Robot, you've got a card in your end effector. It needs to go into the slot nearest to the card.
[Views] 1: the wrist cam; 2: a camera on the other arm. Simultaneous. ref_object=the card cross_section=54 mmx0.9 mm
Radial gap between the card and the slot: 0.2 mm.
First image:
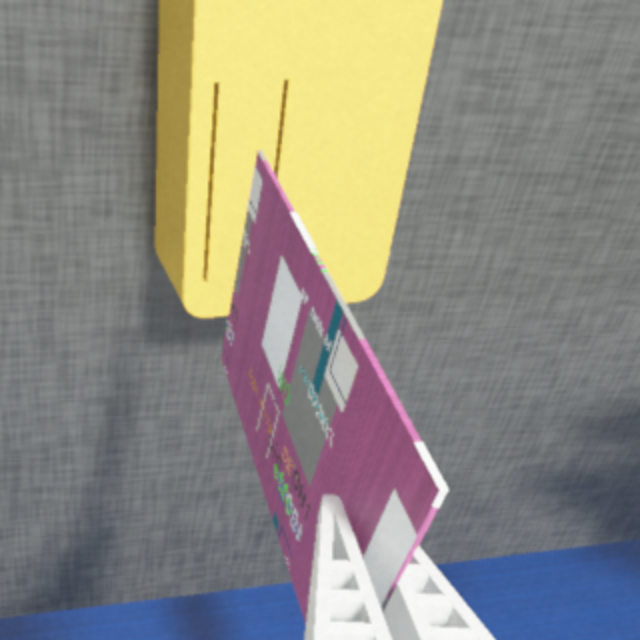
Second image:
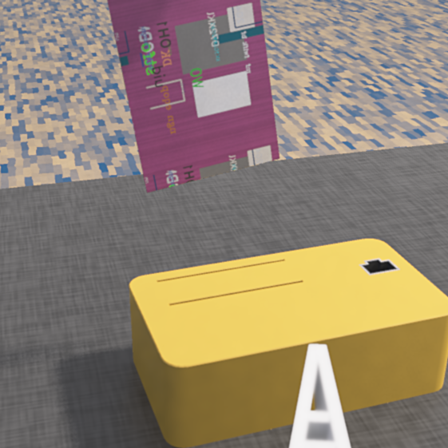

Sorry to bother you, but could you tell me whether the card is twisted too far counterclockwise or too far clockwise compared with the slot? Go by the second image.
Clockwise
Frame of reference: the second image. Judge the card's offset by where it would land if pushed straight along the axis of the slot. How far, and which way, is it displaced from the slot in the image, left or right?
3.2 mm left
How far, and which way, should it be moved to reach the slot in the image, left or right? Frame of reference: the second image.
3.2 mm right
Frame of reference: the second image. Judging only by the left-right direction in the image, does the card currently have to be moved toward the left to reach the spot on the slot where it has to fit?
No
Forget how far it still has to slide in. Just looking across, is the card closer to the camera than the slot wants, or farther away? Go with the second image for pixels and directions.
farther away
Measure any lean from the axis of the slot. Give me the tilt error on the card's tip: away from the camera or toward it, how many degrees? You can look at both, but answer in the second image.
Toward the camera, 2°
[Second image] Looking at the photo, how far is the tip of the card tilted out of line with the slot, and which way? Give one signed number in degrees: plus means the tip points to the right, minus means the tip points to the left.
9°
